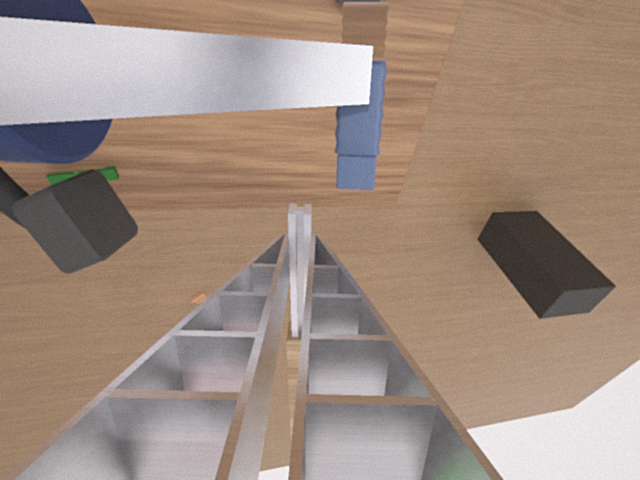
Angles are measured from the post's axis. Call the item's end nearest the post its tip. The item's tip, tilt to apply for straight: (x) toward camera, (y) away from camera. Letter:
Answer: y
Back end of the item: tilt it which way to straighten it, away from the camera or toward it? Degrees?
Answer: Toward the camera, 7.2°
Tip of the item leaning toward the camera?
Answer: Yes
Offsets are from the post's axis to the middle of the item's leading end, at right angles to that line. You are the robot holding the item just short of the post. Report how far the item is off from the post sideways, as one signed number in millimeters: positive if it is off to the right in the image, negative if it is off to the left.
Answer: +20.6 mm
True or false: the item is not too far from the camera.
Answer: False
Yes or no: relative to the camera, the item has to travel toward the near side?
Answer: Yes
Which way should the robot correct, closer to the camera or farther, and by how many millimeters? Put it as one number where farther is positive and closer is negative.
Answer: -21.0 mm
